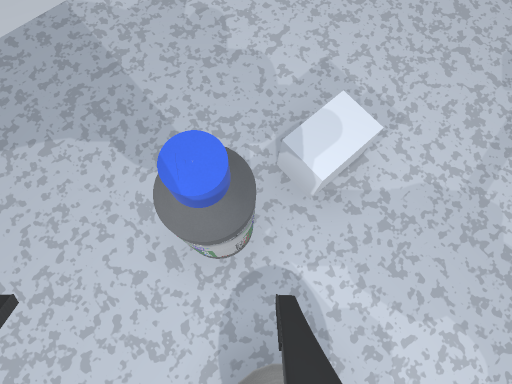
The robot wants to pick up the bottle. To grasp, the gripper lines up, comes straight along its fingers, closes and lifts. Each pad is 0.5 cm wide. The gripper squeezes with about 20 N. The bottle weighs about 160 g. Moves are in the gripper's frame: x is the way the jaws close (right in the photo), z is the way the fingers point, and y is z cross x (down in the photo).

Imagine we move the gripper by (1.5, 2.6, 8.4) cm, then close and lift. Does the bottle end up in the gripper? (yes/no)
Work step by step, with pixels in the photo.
Open fingertips: (134, 218) and (288, 219)
Their height above the table: 3.9 cm
Way in: clear.
The fingers overlap it by 3.1 cm from their tips.
Width at the pads: 5.1 cm
Once gripped, the pads press on it about 10° from head-on.
Weight: about 160 g
Center of mass: (212, 207)
The pads can hold that.
Answer: yes

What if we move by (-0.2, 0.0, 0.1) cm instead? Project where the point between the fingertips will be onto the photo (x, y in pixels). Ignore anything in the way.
(142, 295)

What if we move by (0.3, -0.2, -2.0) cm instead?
(140, 343)

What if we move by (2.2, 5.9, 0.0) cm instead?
(211, 377)

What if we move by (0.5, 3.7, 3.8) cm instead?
(186, 286)
